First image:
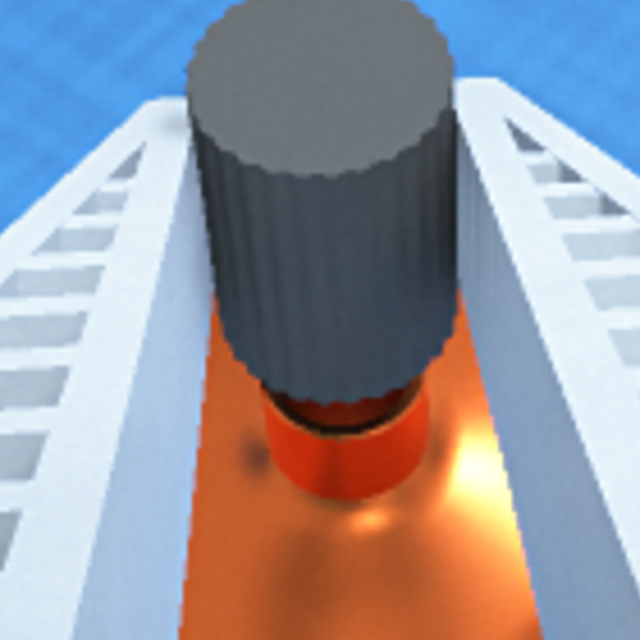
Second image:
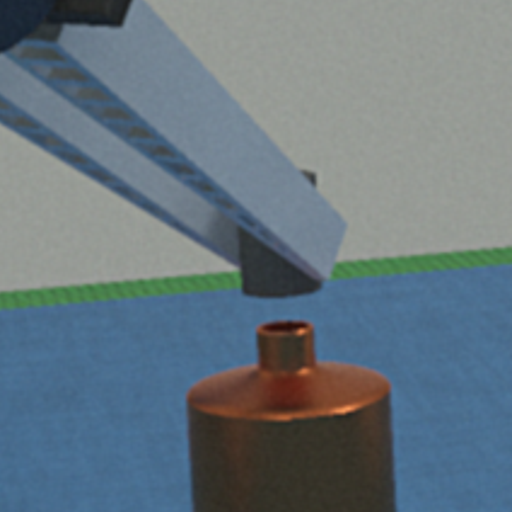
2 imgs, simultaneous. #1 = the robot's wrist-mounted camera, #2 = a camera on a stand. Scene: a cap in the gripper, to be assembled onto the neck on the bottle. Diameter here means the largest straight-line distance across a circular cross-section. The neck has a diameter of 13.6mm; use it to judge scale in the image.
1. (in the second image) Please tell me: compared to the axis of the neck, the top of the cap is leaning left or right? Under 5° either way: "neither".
neither
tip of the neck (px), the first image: (343, 367)
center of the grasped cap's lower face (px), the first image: (338, 304)
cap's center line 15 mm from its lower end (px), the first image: (328, 178)
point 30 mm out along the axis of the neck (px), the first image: (325, 118)
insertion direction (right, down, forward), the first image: [0.03, 0.66, 0.75]
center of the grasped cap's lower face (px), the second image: (282, 289)
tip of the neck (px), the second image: (284, 326)
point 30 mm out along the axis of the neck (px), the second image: (278, 197)
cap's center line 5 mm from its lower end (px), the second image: (280, 267)
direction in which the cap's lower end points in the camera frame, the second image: [0.06, 0.99, 0.09]
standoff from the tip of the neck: 9 mm
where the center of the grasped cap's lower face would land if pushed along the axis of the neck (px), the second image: (284, 326)
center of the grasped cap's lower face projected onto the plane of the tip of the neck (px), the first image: (343, 370)
